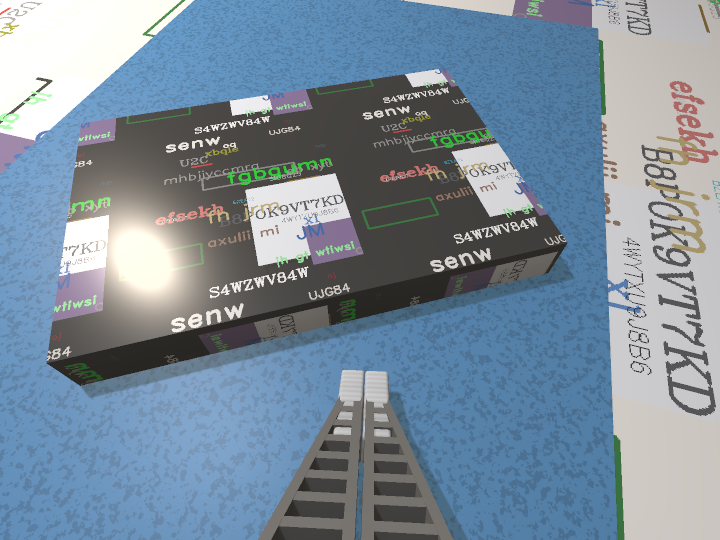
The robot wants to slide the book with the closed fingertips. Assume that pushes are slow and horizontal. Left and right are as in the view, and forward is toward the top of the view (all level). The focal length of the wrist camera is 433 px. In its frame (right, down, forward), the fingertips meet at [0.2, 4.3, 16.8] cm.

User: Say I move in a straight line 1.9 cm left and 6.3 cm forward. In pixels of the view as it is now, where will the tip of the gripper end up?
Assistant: [322, 252]

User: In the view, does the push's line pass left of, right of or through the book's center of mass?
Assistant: Through it

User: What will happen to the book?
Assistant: It slides along with almost no turn.
